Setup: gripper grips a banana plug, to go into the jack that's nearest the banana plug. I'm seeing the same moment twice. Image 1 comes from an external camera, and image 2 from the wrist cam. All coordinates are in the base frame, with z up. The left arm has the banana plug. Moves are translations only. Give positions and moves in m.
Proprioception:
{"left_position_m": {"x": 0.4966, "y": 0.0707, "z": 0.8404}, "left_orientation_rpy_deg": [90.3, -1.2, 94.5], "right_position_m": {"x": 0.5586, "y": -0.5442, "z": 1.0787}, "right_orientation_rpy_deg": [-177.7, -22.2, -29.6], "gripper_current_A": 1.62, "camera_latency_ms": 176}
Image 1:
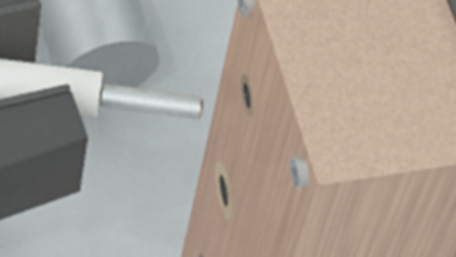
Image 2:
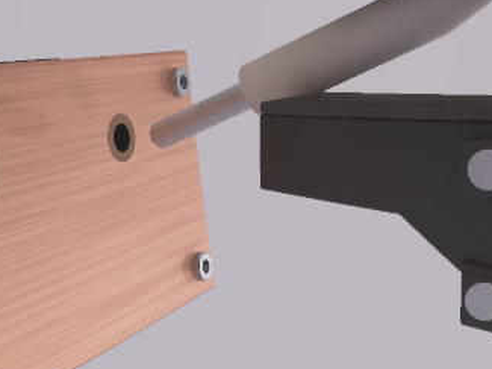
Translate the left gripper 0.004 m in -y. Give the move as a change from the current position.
{"x": 0.0000, "y": -0.0040, "z": 0.0000}
